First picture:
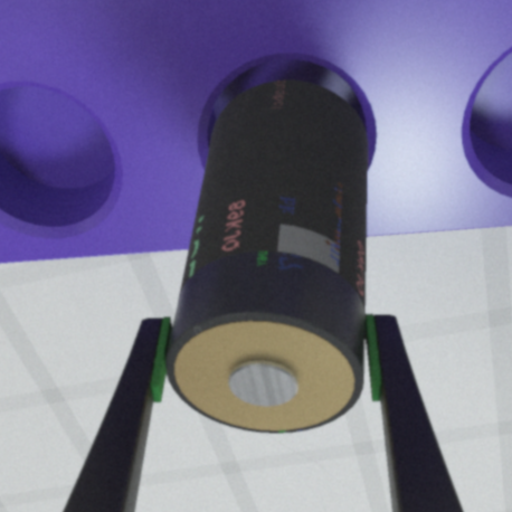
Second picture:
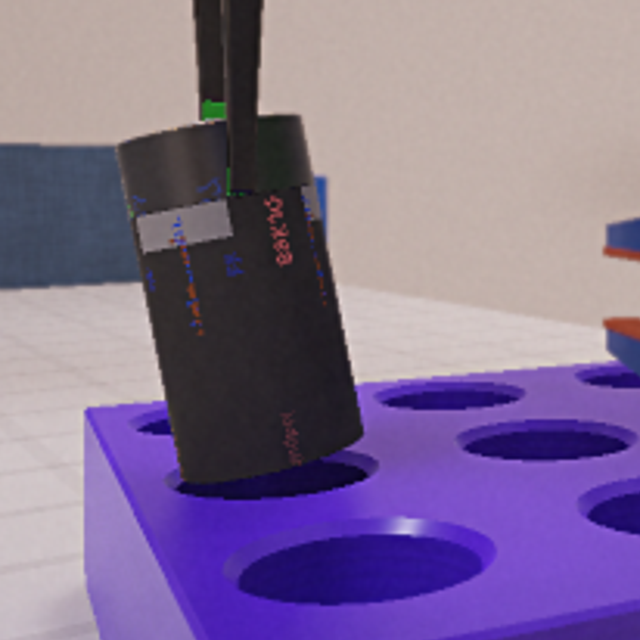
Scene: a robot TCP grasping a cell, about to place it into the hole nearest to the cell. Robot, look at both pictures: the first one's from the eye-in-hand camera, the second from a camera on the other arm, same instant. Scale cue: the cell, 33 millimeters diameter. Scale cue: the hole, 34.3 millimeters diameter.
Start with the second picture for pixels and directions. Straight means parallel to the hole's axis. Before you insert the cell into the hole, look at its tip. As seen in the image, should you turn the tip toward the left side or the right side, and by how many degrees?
The left side, 10 degrees

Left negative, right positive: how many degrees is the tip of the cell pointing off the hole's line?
10°
